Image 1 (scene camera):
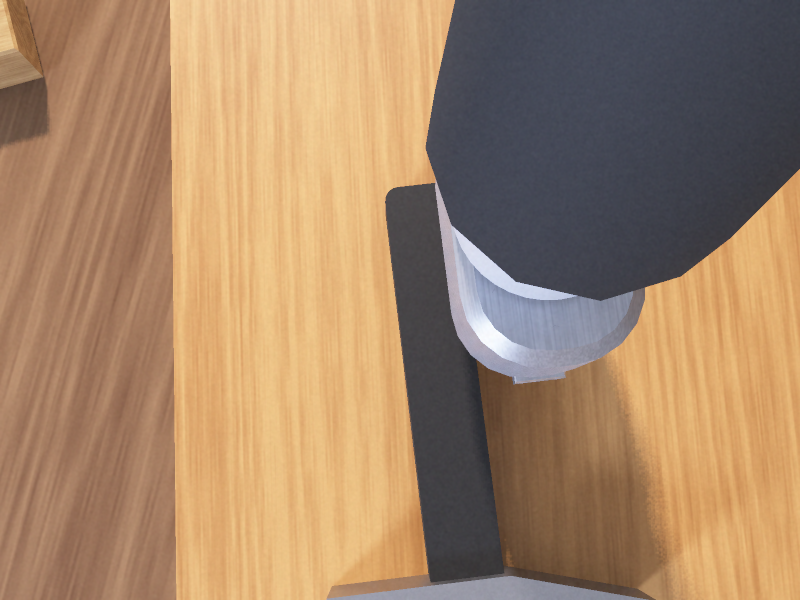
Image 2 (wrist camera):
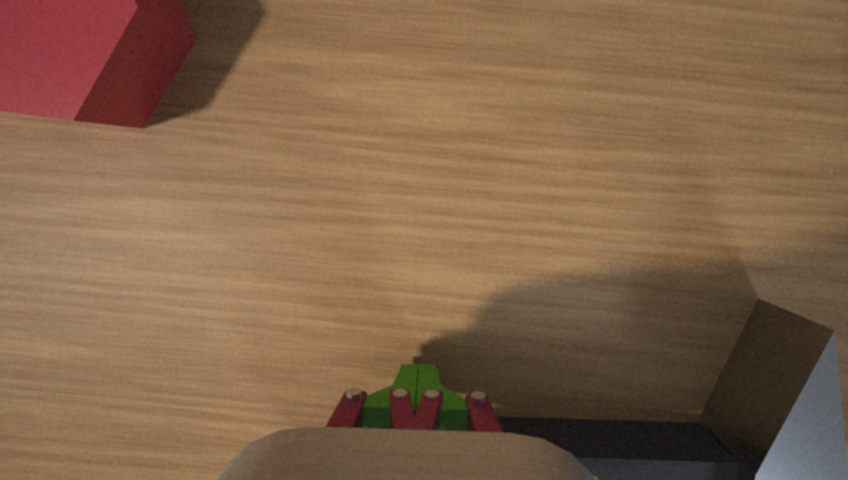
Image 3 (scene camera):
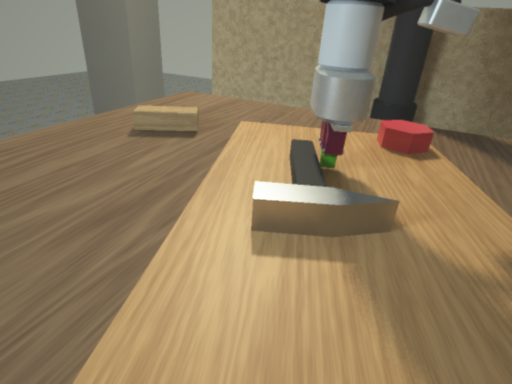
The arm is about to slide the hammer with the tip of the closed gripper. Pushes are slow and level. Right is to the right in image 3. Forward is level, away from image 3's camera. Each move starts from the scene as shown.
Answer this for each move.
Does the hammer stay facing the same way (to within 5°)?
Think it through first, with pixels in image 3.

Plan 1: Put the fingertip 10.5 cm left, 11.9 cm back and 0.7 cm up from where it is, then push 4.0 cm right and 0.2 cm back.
Center of mass: (309, 206)
Path: (233, 205) to (280, 209)
Looking along the push, its line passes 0.3 cm right of the center of mass.
That leaves almost no lever to turn it.
Answer: Yes

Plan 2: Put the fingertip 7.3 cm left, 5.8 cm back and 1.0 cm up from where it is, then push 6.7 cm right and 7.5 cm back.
Center of mass: (309, 206)
Path: (268, 174) to (352, 216)
Looking along the push, its line passes 1.7 cm left of the center of mass.
Pushing on the left turns it clockwise.
Answer: No

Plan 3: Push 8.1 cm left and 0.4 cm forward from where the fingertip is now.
Center of mass: (309, 206)
Path: (326, 165) to (259, 160)
Looking along the push, its line passes 12.1 cm right of the center of mass.
Pushing on the right turns it counterclockwise.
Answer: No

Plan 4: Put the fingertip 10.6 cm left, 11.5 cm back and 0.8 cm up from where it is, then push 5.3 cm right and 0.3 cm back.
Center of mass: (309, 206)
Path: (232, 201) to (293, 206)
Looking along the push, its line passes 0.1 cm left of the center of mass.
That leaves almost no lever to turn it.
Answer: Yes

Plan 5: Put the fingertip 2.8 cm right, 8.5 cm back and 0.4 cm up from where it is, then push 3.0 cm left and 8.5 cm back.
Center of mass: (309, 206)
Path: (374, 197) to (371, 251)
Looking along the push, its line passes 5.3 cm left of the center of mass.
Pushing on the left turns it clockwise.
Answer: No
